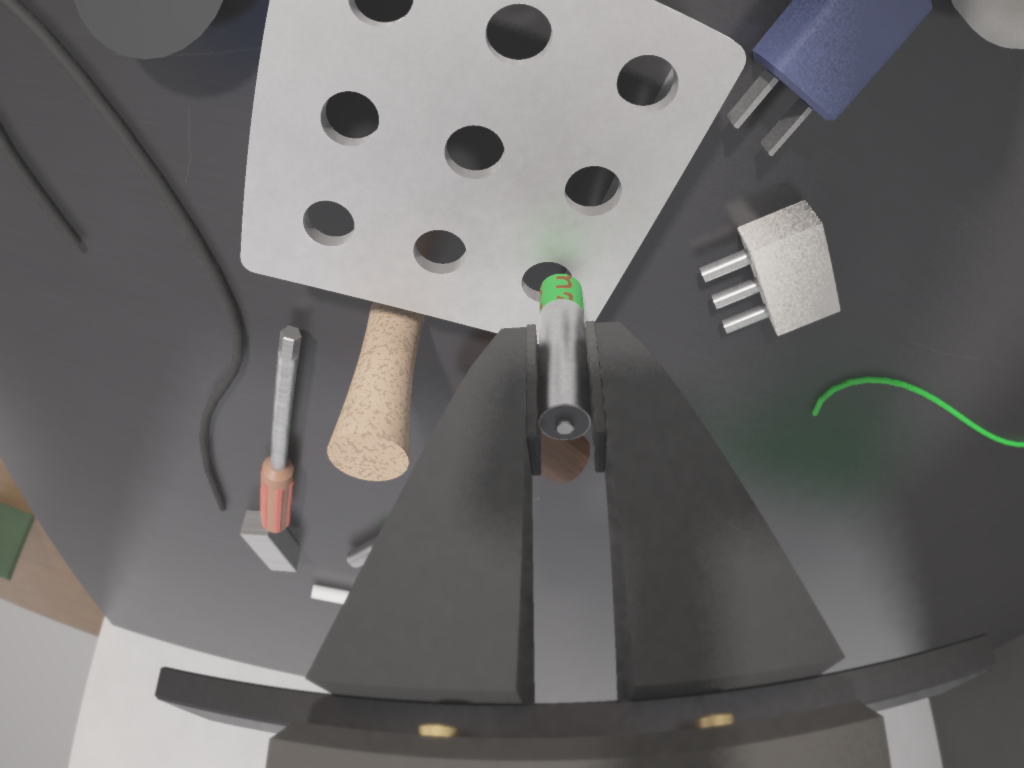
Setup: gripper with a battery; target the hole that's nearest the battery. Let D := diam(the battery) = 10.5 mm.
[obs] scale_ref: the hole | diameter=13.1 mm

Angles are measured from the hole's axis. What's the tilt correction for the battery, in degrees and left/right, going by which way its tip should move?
2.2° left
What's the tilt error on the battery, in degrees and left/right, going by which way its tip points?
2.2° right
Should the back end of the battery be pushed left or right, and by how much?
Right, 2.2°
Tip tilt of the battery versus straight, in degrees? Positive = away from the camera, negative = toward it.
+2.9°
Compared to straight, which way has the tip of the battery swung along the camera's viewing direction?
Away from the camera
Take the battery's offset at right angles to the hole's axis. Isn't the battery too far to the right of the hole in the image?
Yes
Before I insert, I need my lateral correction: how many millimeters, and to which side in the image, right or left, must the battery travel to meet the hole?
3 mm, left
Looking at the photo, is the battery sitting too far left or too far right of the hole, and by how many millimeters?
Too far right, 3 mm
